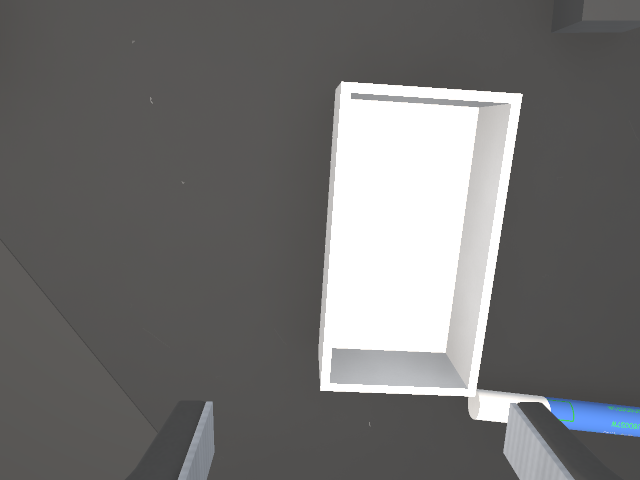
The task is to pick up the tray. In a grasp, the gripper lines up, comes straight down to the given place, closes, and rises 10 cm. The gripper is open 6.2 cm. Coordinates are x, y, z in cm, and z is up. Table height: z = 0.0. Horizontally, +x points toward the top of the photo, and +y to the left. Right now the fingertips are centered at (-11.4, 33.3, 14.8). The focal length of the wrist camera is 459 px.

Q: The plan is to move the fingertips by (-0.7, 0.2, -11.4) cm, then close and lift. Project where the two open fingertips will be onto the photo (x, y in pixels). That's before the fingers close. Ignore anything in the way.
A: (258, 281) and (393, 283)

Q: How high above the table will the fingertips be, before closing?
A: 3.4 cm

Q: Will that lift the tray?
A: Yes.

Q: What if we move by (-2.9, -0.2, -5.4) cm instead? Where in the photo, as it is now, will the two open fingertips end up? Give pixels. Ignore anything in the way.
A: (255, 401) and (437, 402)

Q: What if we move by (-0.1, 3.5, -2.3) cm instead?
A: (92, 377) and (334, 378)

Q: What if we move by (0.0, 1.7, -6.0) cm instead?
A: (199, 315) and (383, 317)
